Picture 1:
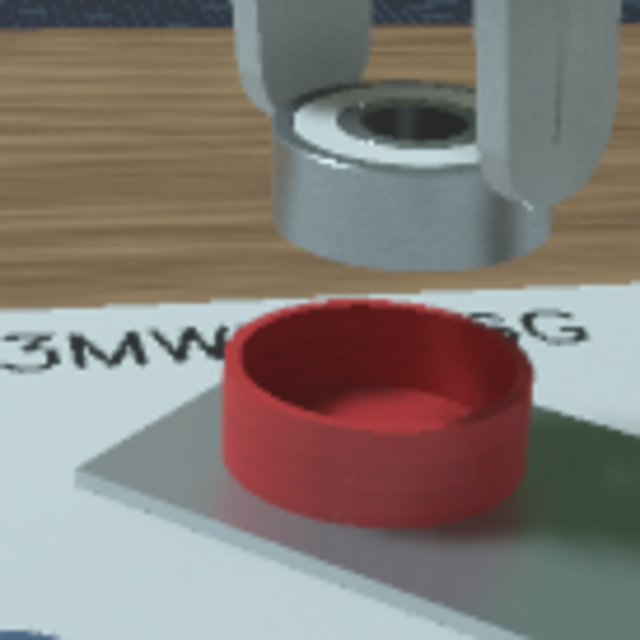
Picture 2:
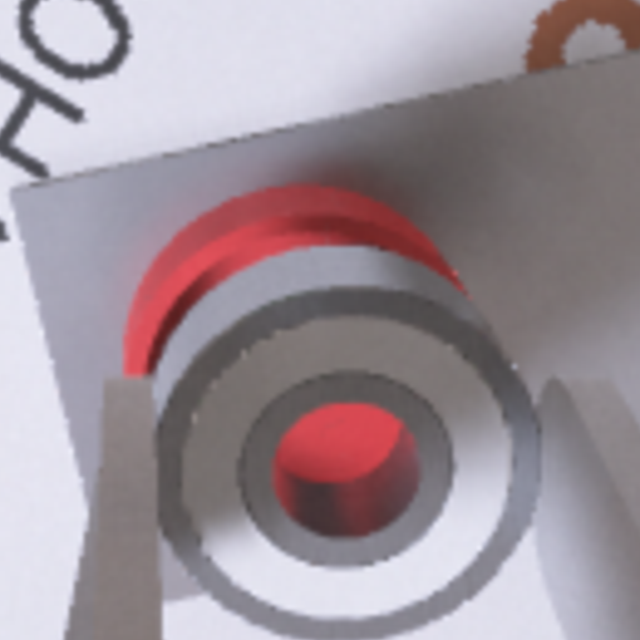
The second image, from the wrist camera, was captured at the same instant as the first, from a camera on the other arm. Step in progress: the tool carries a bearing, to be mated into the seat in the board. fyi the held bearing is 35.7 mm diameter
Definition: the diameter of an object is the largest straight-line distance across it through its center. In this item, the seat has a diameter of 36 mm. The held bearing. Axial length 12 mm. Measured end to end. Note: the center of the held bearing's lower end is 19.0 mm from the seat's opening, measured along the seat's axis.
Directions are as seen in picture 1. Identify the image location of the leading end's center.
x=410, y=215
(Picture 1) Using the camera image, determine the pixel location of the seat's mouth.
x=378, y=359
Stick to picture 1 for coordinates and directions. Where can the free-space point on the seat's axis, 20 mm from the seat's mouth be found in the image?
x=388, y=214
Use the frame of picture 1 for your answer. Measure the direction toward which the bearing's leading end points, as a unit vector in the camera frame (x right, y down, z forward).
[-0.02, 0.91, 0.41]
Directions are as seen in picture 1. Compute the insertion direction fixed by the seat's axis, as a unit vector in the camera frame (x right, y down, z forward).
[-0.05, 0.92, 0.39]
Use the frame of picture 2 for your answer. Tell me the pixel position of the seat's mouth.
x=308, y=393
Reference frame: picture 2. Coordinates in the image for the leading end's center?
x=331, y=419
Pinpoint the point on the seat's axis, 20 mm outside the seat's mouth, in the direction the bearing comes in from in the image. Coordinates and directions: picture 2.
x=330, y=462
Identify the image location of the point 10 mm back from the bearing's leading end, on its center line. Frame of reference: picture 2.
x=343, y=461
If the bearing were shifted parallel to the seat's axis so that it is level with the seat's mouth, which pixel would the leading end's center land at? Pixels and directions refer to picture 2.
x=311, y=357
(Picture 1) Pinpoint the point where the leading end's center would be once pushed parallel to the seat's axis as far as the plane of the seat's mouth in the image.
x=400, y=351
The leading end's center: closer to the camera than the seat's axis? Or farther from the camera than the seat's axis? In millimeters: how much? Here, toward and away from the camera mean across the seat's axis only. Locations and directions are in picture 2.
4 mm closer
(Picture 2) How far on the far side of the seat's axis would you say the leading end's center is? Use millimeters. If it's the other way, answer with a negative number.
-4
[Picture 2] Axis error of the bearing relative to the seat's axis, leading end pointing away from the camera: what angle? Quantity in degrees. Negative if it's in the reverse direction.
-2
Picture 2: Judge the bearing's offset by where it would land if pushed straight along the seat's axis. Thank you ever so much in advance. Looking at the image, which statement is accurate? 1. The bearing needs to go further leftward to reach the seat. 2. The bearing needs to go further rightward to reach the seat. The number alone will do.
1
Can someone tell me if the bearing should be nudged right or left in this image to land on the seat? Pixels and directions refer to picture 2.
It should be nudged left.
